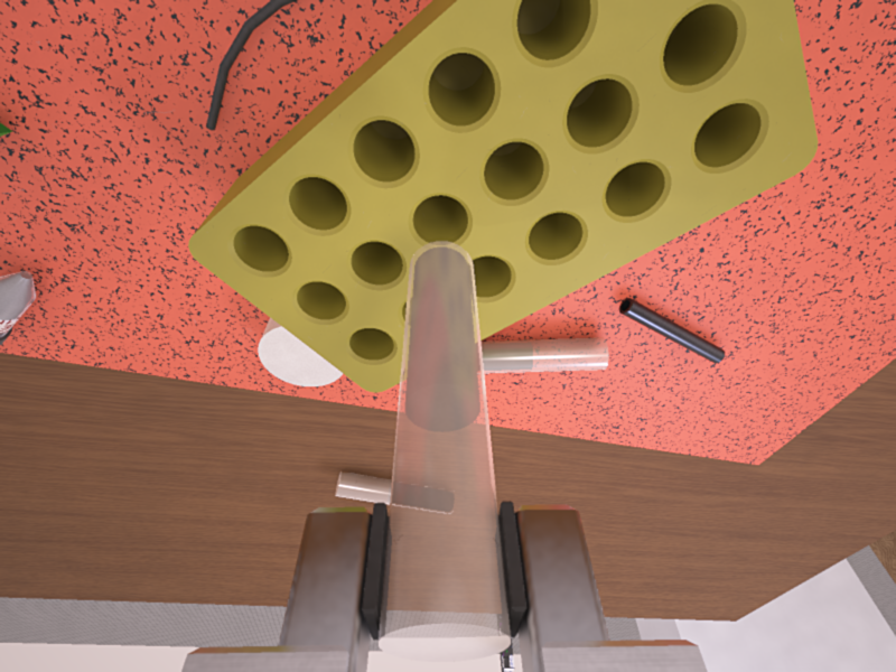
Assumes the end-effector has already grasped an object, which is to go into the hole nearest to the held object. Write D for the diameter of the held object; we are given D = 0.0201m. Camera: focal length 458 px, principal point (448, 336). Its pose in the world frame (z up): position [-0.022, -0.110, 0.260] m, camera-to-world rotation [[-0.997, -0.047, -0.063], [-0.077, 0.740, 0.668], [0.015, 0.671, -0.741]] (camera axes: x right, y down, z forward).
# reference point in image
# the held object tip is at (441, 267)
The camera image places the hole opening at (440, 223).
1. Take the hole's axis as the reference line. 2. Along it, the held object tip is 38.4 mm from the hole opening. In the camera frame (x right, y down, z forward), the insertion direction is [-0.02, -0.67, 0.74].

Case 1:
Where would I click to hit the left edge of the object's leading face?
(413, 267)

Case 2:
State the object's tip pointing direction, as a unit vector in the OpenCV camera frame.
[-0.02, -0.67, 0.74]

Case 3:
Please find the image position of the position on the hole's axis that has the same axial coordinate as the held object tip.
(440, 281)

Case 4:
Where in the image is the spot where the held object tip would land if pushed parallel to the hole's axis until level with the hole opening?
(440, 210)

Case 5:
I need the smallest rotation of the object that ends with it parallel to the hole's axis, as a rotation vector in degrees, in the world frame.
[0, 0, 0]

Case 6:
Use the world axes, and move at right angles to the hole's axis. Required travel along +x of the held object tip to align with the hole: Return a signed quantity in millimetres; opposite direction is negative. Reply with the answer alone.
0

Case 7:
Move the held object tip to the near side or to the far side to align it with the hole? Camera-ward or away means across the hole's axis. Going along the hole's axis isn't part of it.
Far side
